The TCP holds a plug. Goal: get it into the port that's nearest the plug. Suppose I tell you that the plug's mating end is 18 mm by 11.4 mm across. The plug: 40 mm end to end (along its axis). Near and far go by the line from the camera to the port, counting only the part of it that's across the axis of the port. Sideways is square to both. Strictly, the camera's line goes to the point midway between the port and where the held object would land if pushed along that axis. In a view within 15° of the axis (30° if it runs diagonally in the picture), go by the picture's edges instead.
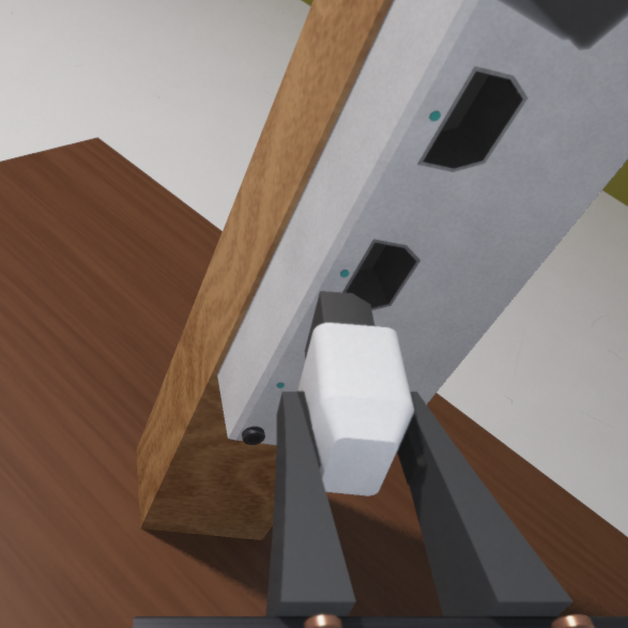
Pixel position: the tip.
[337, 323]
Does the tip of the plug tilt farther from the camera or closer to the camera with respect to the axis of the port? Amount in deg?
5° farther
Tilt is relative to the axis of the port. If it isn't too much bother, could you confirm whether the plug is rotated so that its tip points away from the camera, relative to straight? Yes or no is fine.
Yes
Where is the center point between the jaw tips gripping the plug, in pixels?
[344, 401]
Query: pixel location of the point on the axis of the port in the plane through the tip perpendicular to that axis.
[392, 309]
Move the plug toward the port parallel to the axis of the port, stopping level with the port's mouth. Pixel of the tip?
[326, 293]
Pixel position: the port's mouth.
[379, 279]
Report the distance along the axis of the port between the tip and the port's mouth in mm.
10.5 mm
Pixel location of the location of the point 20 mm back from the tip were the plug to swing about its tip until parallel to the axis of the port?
[361, 389]
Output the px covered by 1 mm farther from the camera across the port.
3.1
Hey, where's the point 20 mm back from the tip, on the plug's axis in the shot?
[346, 388]
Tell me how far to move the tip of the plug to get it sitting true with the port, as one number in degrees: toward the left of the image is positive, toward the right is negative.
7°
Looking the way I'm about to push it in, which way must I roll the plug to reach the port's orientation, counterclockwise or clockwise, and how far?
Clockwise, 13°.
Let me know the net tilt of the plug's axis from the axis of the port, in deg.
9
